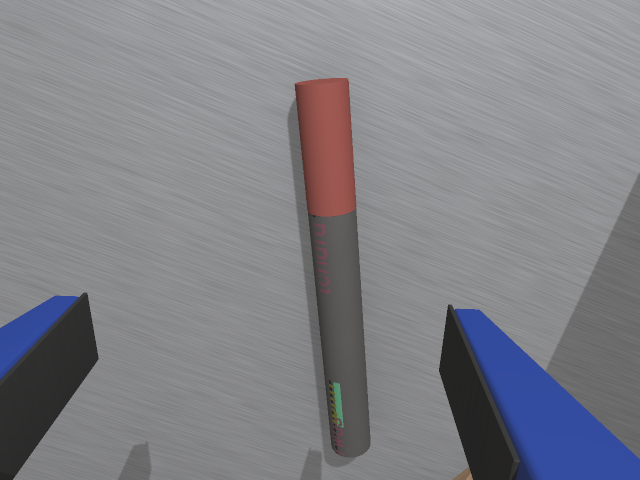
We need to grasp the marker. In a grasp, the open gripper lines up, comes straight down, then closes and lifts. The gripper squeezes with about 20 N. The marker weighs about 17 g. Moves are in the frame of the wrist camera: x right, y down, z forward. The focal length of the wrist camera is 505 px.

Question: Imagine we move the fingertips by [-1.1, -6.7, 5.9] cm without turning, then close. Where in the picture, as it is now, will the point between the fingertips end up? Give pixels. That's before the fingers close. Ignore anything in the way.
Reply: [251, 69]

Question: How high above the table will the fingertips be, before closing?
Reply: 0.8 cm

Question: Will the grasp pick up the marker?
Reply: No.

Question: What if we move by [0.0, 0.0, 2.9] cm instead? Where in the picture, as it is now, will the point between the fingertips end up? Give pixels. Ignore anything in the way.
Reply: [280, 309]

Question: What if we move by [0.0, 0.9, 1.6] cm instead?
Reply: [275, 359]

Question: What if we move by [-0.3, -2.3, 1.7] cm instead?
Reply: [261, 207]

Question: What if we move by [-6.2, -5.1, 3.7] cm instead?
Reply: [37, 102]

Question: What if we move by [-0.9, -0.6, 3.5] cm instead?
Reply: [244, 284]

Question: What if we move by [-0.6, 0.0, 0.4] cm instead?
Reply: [239, 328]
